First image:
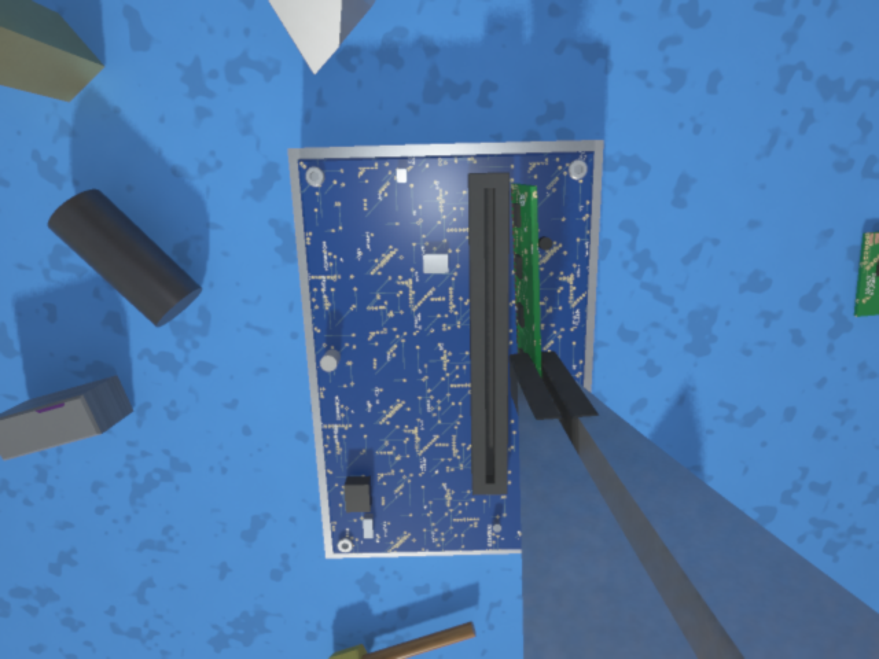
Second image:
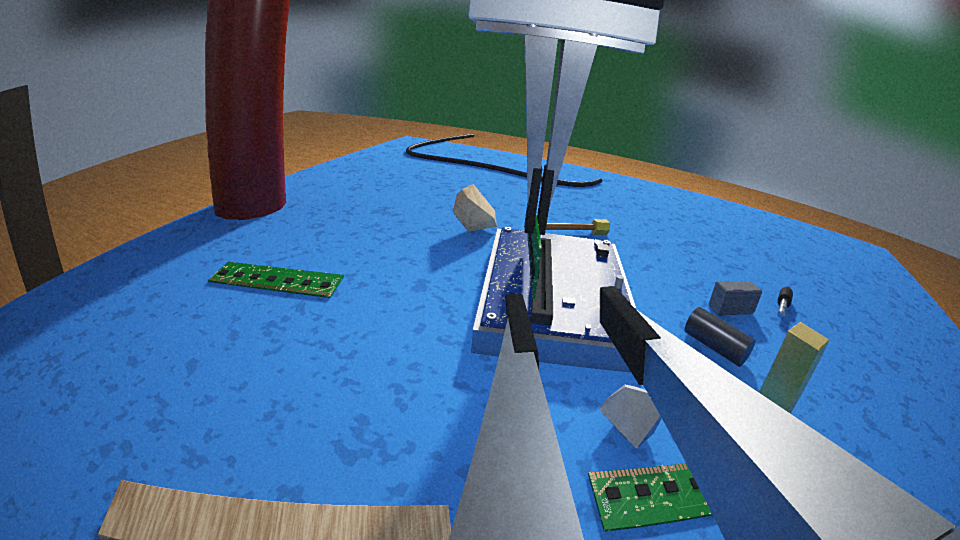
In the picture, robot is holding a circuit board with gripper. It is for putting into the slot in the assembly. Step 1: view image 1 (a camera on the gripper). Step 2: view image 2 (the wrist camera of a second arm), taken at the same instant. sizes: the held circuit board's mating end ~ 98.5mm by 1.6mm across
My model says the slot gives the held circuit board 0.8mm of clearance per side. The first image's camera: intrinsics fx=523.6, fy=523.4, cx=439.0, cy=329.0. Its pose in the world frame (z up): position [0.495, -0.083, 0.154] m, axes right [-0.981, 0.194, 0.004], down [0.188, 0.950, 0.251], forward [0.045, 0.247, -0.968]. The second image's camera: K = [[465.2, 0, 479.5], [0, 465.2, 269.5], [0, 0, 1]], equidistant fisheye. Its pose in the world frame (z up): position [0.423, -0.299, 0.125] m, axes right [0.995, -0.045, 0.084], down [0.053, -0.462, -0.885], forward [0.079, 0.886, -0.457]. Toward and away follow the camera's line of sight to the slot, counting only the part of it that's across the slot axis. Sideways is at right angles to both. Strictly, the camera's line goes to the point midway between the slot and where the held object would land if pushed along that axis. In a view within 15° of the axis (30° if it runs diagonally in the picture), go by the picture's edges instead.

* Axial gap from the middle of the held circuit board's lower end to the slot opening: 4.4 mm
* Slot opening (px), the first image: (489, 346)
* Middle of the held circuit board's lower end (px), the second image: (530, 263)
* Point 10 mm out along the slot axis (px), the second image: (545, 255)
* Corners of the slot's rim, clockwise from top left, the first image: (484, 191), (495, 191), (494, 481), (485, 481)
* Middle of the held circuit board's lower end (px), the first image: (519, 344)
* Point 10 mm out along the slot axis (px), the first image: (493, 356)

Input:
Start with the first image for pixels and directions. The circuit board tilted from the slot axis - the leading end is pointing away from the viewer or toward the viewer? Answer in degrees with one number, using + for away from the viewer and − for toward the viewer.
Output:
-2.5

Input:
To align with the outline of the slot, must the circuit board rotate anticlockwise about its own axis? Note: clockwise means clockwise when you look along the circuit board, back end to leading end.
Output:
No

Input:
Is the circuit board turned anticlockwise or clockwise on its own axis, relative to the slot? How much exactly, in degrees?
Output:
Anticlockwise, 3.1 deg
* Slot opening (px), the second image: (543, 269)

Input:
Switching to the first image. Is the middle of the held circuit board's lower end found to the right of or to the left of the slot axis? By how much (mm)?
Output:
Right, 9.0 mm

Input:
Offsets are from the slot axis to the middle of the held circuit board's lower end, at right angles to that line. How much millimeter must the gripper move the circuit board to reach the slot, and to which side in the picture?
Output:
9.0 mm to the left
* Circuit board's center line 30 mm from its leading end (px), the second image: (536, 219)
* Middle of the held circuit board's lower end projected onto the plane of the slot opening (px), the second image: (529, 269)
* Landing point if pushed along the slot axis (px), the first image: (517, 340)

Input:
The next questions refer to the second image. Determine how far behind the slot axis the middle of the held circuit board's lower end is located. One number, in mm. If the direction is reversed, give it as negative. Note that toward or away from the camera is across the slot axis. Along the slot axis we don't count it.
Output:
-2.5

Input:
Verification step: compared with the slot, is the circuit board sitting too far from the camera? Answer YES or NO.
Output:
NO
